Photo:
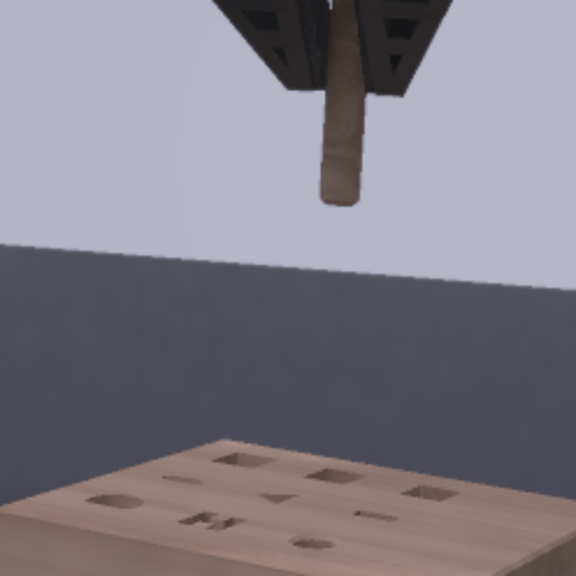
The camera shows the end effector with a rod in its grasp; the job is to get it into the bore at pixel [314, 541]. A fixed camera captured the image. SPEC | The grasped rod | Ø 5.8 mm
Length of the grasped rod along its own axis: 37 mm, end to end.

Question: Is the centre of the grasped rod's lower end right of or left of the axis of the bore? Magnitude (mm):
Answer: right, 1 mm

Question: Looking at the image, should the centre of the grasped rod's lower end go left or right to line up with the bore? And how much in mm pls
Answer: left, 1 mm

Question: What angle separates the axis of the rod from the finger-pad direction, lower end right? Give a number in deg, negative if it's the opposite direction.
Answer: -0.8

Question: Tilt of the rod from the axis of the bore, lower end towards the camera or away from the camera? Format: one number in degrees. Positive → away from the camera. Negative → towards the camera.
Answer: 0.8

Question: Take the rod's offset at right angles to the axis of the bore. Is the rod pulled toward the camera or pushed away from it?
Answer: pushed

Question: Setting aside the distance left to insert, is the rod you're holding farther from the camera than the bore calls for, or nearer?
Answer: Farther

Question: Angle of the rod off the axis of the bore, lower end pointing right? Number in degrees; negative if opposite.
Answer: -0.6
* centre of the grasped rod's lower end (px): (339, 204)
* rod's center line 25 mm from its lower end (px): (349, 29)
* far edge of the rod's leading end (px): (339, 203)
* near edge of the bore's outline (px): (314, 547)
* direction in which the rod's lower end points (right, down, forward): [-0.07, 0.99, 0.08]
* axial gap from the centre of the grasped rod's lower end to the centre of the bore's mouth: 44 mm
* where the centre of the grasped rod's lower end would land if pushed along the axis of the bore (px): (323, 509)
